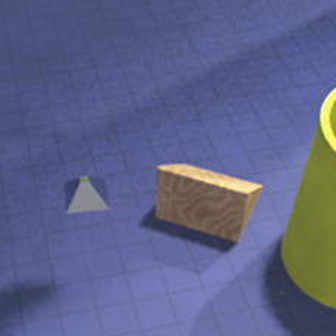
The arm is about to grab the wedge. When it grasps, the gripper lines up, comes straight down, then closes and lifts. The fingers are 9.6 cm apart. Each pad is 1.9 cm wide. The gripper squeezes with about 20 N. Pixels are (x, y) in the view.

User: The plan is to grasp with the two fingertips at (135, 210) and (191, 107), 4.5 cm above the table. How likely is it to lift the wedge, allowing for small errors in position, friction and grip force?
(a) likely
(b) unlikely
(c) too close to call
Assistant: b
